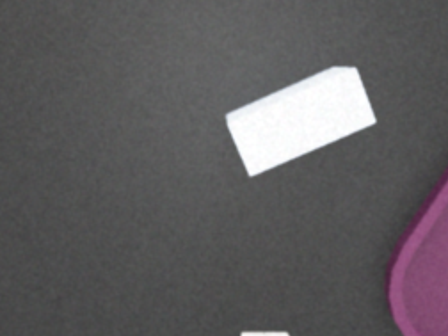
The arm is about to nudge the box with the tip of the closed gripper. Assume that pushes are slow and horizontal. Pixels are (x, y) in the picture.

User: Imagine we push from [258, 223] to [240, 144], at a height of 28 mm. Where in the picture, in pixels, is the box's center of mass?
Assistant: [294, 118]

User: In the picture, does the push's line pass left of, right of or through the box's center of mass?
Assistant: Left of it

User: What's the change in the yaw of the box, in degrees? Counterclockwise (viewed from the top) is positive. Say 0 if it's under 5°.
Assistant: -26
